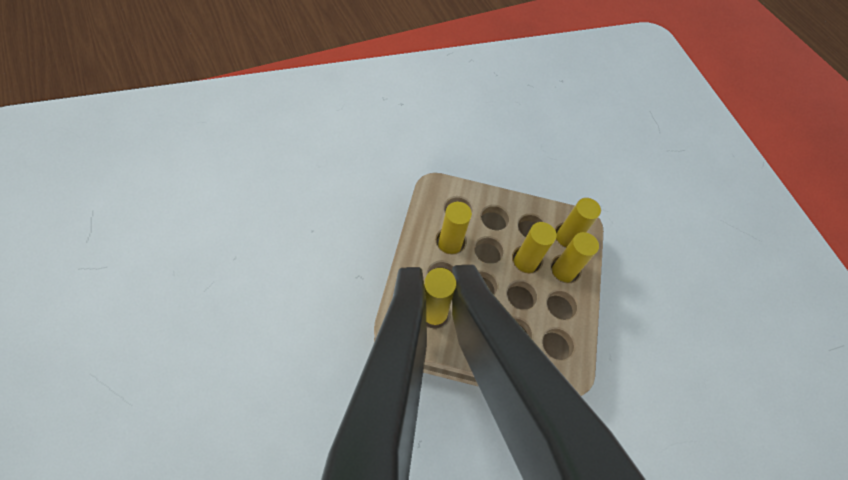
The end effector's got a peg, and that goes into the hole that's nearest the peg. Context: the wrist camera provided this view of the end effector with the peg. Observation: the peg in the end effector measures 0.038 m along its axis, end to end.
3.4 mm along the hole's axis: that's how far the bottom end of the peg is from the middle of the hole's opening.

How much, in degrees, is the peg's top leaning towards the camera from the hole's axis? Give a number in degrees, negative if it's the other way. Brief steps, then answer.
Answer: Tip at [435, 311]
30 mm back along its center line: [438, 289]
If it were straight, that would be at [443, 283]
The difference has a component of 7.6 px towards the camera
At about 2.59 px/mm, that's 7.6 / 2.59 = 2.9 mm
Its top leans asin(2.9 / 30) = 6° that way, so its tip points away from the camera
=> 6

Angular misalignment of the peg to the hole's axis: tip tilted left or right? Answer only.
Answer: Right

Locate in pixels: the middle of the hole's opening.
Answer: [434, 312]

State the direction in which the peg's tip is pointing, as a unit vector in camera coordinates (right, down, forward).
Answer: [-0.04, 0.39, 0.92]

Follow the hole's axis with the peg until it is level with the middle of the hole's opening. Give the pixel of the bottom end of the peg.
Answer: [434, 314]
